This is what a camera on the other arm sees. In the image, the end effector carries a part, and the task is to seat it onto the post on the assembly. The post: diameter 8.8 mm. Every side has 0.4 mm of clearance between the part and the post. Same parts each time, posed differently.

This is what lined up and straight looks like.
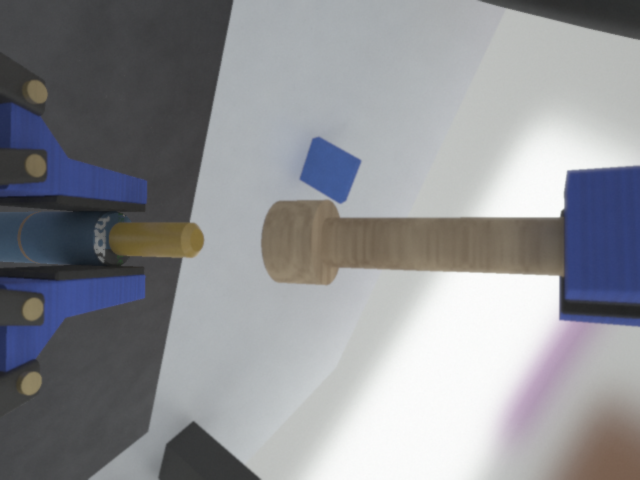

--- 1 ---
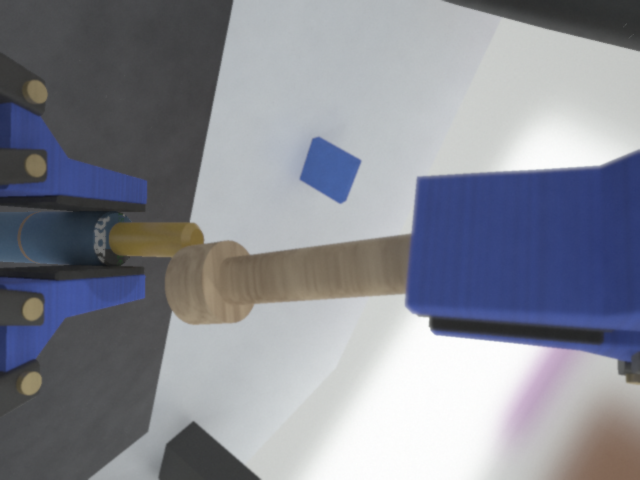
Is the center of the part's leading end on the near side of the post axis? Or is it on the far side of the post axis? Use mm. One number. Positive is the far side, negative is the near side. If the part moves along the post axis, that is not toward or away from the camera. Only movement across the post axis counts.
-2.8
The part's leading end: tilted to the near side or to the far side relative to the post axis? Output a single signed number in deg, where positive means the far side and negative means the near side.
9
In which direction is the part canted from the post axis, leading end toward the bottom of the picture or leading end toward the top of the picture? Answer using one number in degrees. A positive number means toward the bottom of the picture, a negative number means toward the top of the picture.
7

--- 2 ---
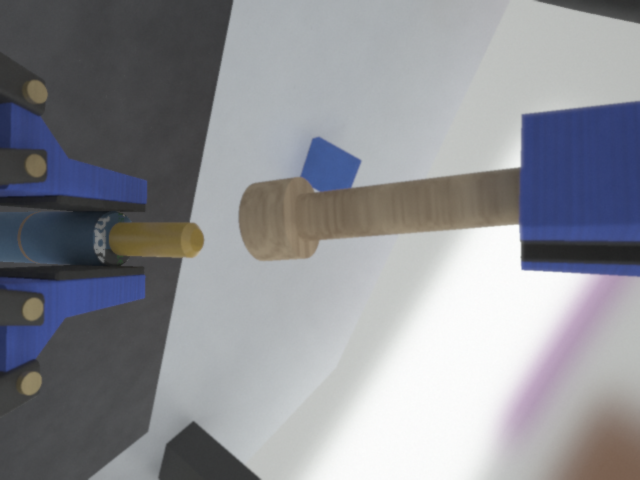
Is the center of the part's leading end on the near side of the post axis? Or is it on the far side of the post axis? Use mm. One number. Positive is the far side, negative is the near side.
2.9
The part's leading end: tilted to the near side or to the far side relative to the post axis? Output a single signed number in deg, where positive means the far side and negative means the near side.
3
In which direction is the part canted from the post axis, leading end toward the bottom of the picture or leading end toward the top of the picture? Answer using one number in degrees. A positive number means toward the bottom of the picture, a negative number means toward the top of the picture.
5

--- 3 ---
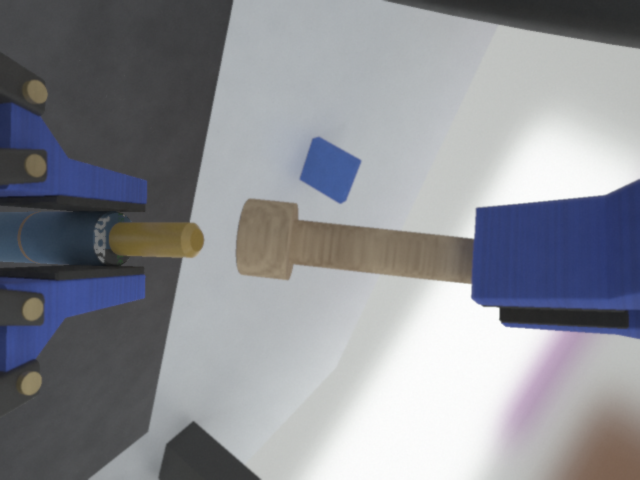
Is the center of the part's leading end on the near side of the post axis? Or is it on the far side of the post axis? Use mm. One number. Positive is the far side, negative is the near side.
3.4
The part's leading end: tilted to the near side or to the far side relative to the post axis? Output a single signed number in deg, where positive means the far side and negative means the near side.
-19
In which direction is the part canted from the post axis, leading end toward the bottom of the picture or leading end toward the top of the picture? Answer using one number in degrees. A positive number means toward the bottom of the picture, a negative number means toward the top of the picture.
-5
